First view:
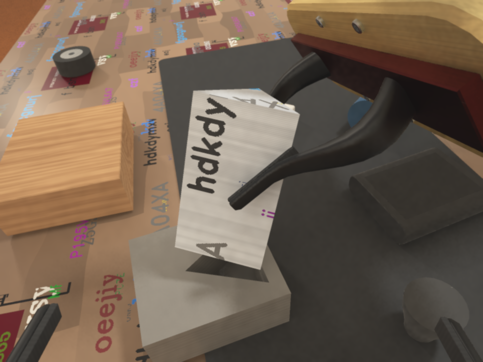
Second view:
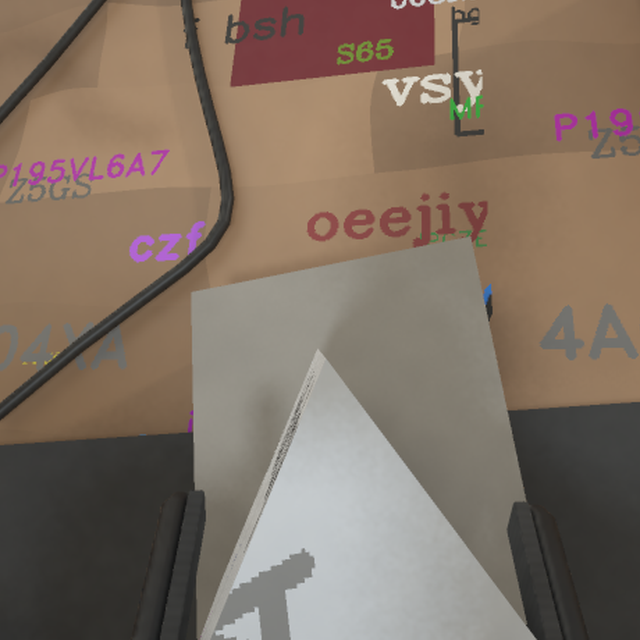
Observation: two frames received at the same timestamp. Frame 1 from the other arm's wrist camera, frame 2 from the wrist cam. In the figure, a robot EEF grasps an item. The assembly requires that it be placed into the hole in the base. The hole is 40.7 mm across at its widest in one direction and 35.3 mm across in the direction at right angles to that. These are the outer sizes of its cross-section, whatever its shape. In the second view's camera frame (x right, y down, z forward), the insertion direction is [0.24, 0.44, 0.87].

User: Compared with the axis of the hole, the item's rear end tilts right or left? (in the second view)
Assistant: right

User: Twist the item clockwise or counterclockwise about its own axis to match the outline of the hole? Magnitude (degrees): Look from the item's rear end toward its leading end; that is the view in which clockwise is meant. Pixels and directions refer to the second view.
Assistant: 1° counterclockwise

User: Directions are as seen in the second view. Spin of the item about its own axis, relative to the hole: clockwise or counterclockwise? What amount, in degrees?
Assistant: 1° clockwise

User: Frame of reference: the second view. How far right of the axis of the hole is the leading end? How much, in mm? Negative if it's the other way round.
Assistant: 0

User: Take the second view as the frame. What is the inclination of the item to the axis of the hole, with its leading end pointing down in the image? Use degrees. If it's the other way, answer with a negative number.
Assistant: -18

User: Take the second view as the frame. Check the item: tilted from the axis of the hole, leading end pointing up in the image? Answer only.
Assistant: yes

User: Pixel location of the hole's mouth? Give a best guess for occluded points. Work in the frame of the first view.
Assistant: x=231, y=255

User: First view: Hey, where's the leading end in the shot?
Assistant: x=222, y=244

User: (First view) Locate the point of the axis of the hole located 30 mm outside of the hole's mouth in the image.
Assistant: x=225, y=216

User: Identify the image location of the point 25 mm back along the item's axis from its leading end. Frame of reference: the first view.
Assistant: x=231, y=197

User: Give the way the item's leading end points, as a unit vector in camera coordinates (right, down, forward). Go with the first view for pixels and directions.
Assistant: [-0.18, 0.89, 0.42]

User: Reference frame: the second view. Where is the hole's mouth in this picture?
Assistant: x=352, y=518

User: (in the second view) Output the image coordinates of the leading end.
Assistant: x=335, y=490

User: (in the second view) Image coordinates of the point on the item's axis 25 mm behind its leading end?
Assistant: x=341, y=527

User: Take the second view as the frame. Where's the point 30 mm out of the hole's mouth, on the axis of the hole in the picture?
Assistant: x=304, y=496

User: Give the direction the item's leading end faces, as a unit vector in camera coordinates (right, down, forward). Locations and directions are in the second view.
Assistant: [-0.03, 0.16, 0.99]

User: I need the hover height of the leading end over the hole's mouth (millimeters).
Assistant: 11

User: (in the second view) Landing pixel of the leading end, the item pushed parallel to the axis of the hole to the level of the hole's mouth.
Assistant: x=350, y=499

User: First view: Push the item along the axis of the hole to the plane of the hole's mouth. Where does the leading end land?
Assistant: x=225, y=257

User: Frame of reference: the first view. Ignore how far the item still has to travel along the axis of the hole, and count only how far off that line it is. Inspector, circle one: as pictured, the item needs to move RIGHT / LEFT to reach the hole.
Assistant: Right

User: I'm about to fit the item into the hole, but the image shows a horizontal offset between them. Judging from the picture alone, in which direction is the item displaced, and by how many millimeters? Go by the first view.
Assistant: Left, 3 mm.
